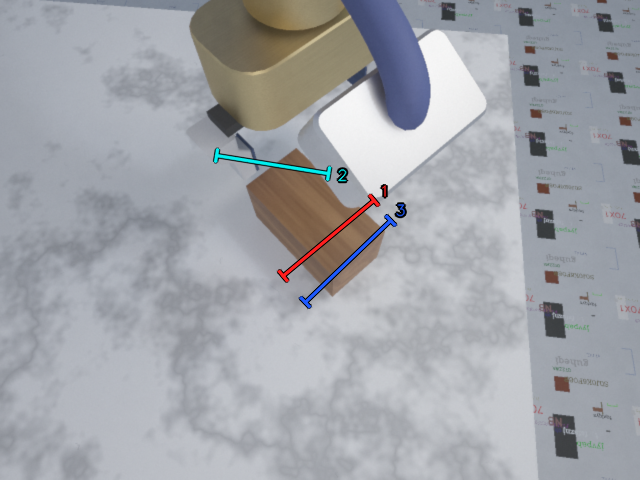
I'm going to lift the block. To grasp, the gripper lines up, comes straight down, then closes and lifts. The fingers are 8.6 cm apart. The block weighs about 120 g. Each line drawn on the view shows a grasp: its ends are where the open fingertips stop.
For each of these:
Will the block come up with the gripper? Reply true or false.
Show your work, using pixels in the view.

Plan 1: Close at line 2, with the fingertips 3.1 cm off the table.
Open fingertips: [216, 155] and [328, 173]
Way in: clear.
The fingers overlap it by 1.7 cm from their tips.
They meet a corner or a slope.
That's too steep for friction to hold.
Answer: false
